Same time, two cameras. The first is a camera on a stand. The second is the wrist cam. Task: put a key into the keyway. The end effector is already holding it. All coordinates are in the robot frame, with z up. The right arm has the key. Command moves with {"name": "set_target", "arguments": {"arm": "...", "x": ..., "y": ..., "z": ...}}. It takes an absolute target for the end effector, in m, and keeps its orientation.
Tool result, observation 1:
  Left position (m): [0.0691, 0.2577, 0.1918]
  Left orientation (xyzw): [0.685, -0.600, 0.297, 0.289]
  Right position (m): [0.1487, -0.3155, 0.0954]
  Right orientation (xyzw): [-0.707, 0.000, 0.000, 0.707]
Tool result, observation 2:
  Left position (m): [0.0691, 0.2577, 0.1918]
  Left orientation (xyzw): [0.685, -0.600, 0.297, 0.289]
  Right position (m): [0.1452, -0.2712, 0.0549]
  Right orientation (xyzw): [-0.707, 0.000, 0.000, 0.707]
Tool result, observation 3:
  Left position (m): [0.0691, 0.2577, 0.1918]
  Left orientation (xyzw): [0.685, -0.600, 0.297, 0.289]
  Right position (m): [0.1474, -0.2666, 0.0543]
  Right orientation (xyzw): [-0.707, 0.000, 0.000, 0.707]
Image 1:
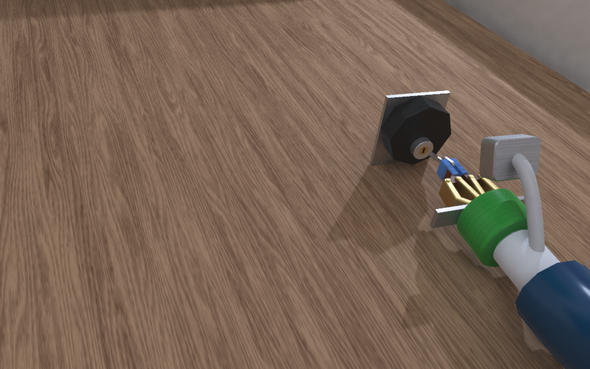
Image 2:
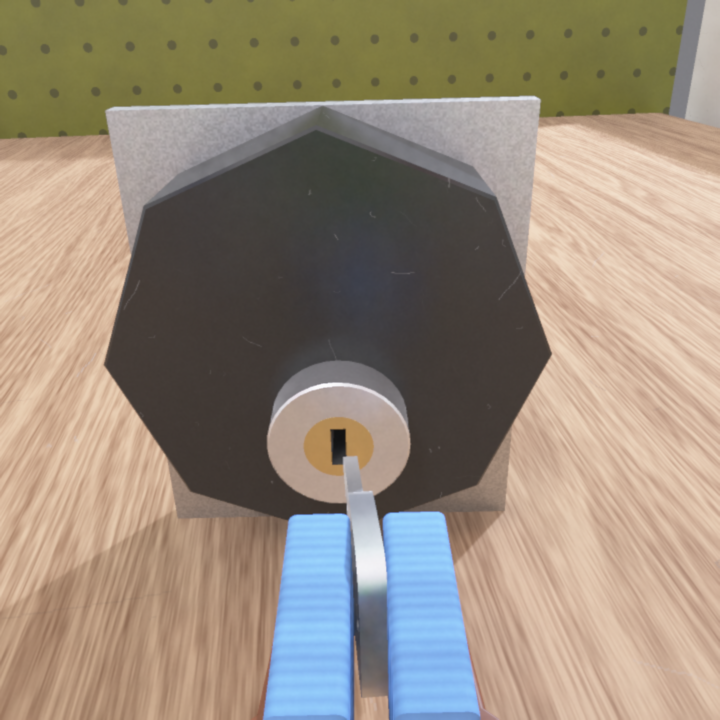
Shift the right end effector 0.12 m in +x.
{"name": "set_target", "arguments": {"arm": "right", "x": 0.2674, "y": -0.2666, "z": 0.0543}}
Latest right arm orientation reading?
[-0.707, 0.000, 0.000, 0.707]
